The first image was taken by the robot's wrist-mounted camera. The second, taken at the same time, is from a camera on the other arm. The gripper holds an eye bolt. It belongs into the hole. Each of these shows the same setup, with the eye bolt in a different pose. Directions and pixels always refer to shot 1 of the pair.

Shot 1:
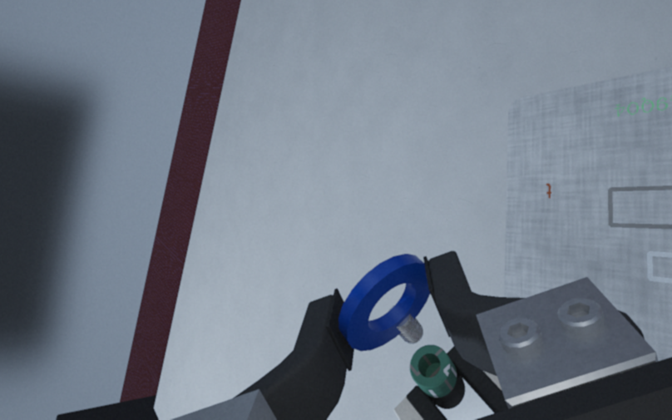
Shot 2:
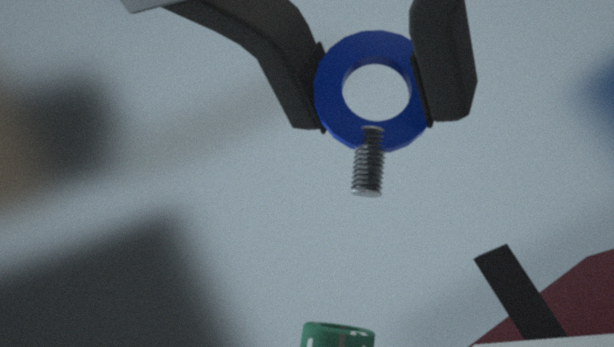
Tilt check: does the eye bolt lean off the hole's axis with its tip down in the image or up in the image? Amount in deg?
Up, 3.5 deg

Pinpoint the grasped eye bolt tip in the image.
(412,332)

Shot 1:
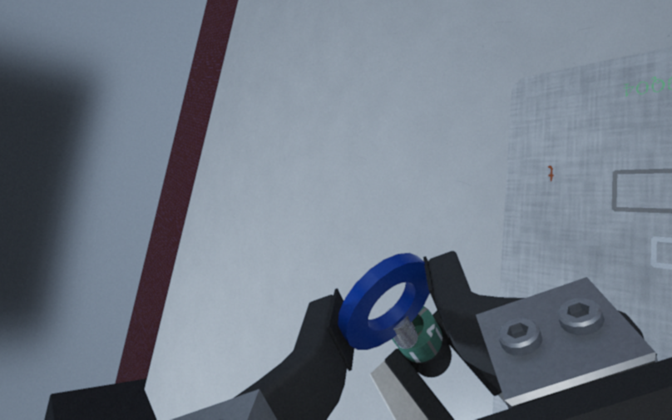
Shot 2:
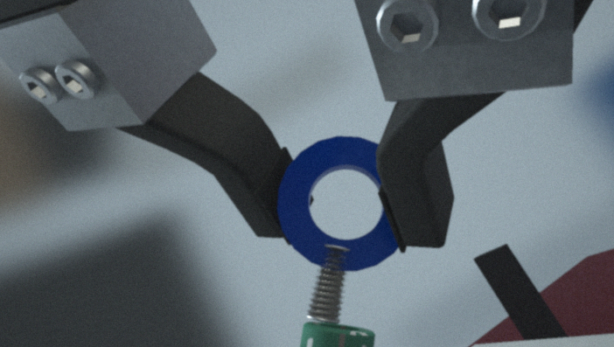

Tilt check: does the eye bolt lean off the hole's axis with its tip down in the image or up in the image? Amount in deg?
Down, 0.6 deg

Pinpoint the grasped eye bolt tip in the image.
(406,337)

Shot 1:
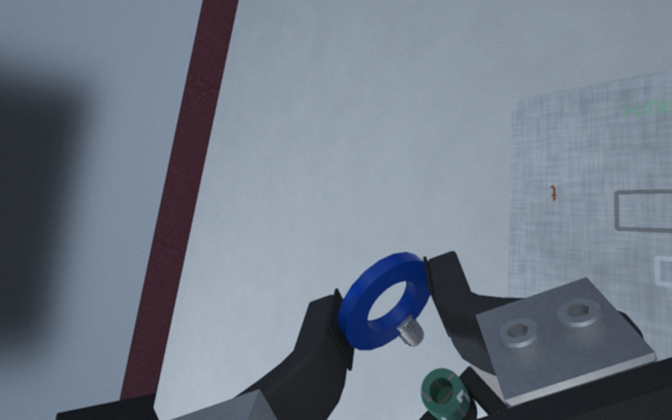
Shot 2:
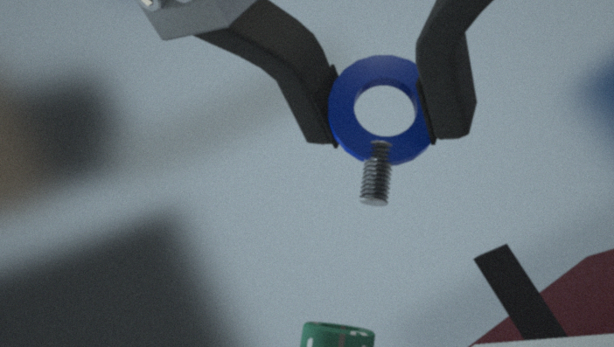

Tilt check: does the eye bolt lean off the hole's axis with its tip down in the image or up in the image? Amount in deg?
0.0 deg

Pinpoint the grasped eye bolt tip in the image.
(413,335)

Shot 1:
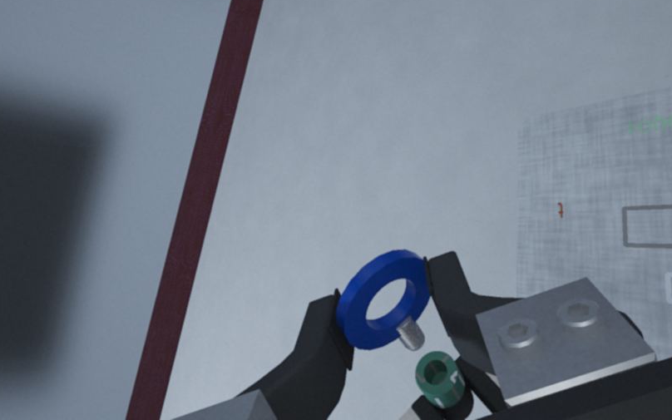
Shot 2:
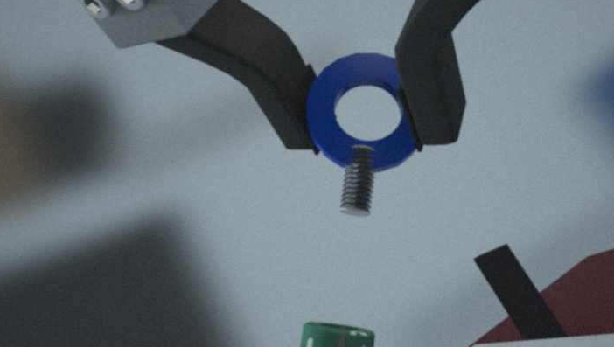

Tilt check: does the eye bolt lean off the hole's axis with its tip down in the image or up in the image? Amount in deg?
0.0 deg

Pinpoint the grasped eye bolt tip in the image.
(414,340)

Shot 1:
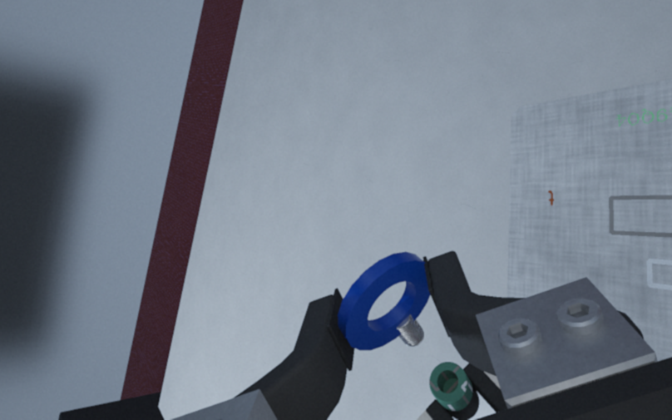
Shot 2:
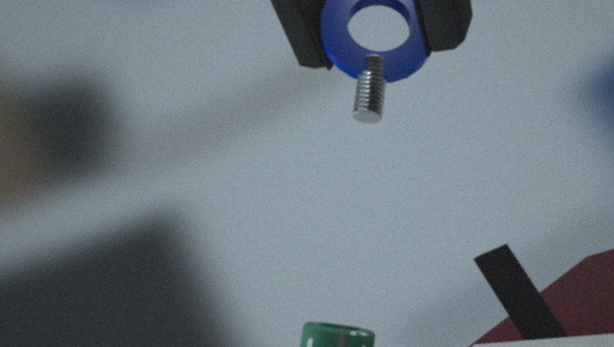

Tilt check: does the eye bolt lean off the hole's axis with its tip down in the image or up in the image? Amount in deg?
0.0 deg

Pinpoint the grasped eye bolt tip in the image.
(413,335)

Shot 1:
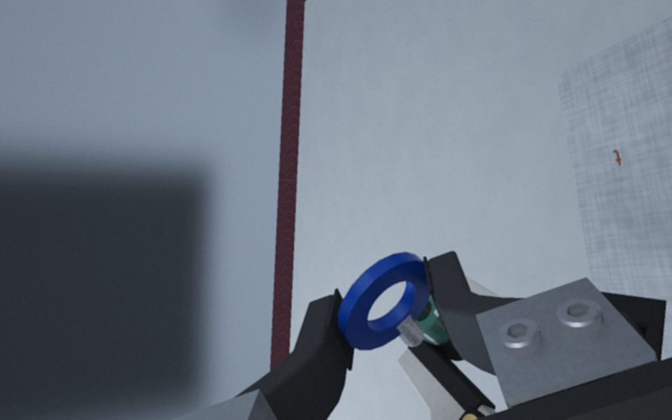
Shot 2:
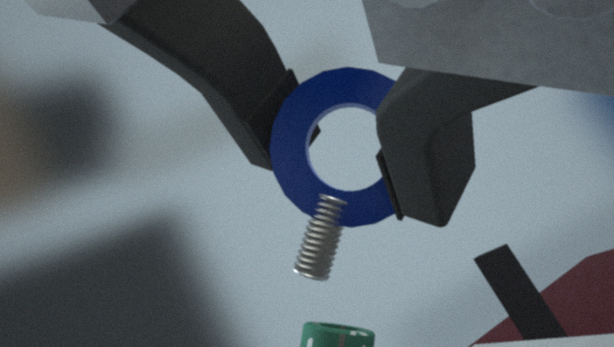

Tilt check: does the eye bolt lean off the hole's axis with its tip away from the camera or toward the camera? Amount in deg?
Away, 15.0 deg

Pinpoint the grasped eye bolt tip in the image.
(413,335)
